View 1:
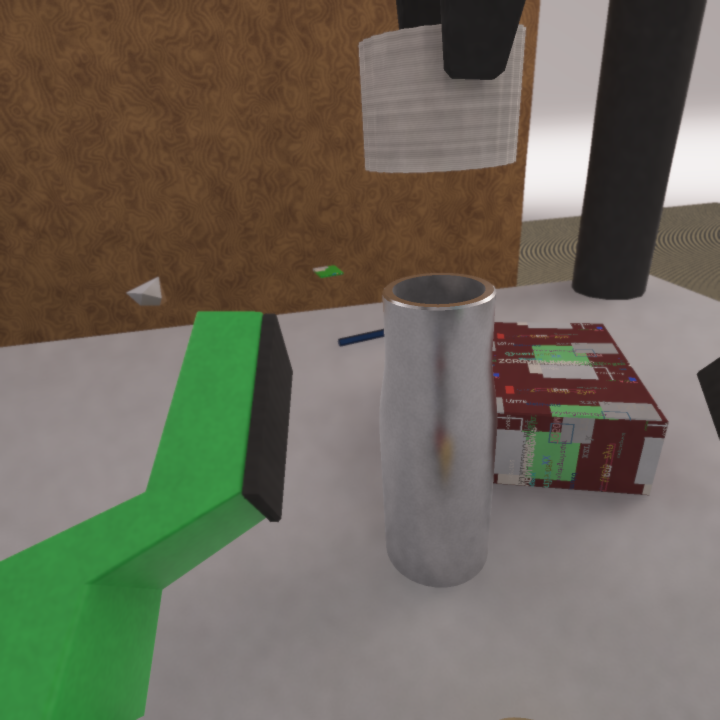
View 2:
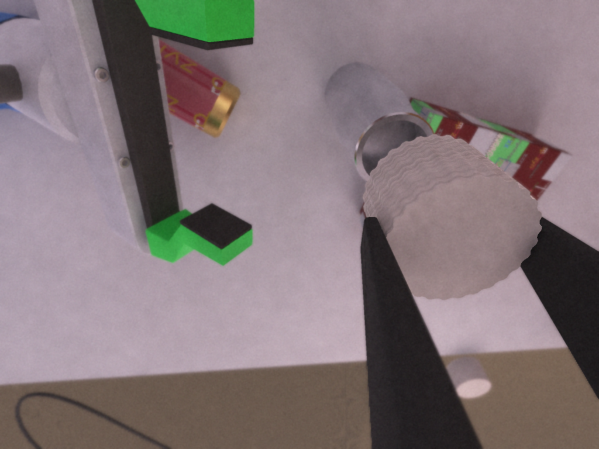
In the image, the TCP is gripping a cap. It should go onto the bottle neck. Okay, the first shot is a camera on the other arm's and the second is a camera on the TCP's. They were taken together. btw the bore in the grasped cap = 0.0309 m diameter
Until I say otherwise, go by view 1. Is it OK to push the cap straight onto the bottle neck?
Yes. It's lined up and straight, so guide it straight on.
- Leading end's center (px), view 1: (438, 164)
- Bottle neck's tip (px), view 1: (438, 288)
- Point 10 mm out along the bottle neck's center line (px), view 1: (438, 251)
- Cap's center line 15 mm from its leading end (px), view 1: (439, 92)
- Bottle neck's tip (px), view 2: (395, 153)
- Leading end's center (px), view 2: (423, 193)
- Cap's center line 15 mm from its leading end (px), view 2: (442, 221)
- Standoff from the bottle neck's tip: 30.8 mm
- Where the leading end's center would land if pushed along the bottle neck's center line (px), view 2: (395, 153)
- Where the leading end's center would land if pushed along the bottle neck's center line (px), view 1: (437, 288)
